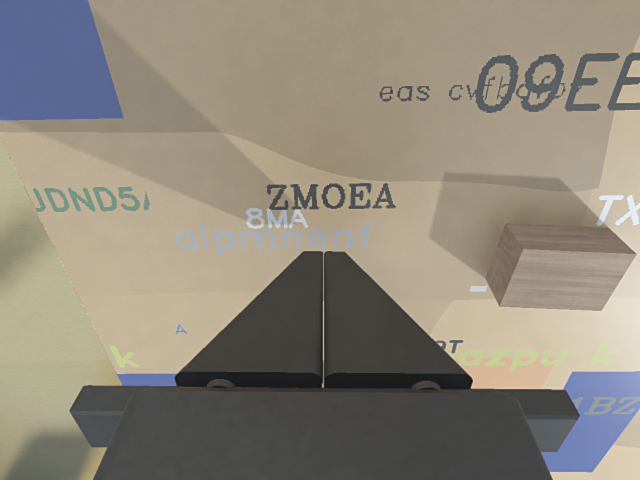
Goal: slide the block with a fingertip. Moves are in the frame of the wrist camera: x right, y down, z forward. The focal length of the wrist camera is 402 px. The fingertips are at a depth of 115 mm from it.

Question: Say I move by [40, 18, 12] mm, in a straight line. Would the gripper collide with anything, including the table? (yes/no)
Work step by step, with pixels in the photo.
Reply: Path of the gripper's tip: [323, 260] to [448, 316]
Height above the table: 8 mm to 8 mm
Nothing is in the way.
Answer: no
